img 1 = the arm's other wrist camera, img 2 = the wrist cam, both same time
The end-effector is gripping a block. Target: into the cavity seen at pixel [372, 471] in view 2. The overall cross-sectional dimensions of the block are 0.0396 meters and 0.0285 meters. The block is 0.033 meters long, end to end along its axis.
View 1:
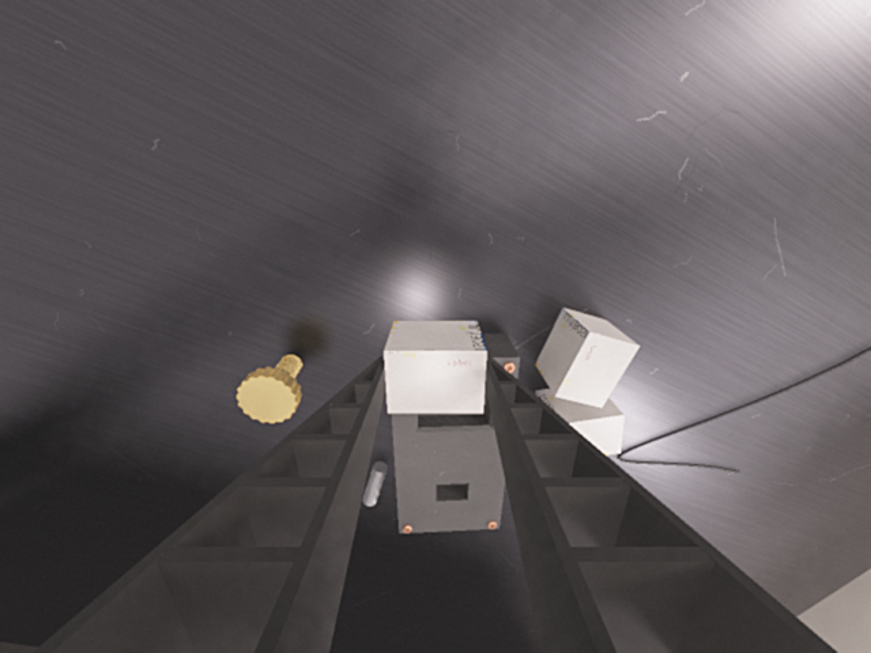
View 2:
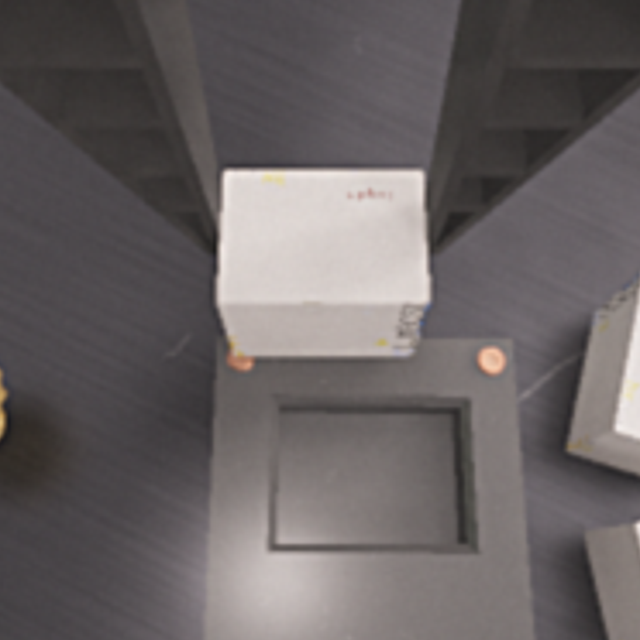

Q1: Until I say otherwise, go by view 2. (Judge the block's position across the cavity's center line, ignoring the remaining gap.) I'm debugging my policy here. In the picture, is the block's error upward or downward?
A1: Upward
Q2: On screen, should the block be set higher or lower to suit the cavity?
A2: lower
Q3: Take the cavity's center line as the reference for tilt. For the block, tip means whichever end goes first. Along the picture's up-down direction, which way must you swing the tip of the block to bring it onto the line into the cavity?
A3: Upward
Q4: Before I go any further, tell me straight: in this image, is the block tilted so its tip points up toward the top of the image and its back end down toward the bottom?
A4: No
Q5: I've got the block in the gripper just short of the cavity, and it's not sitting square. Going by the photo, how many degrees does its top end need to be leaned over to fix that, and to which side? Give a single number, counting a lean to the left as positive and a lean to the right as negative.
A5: -3°
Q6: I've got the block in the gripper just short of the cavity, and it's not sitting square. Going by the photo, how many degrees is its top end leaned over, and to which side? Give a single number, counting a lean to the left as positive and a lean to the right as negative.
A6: 3°
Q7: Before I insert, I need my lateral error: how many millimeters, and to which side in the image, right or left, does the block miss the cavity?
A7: 10.9 mm, left
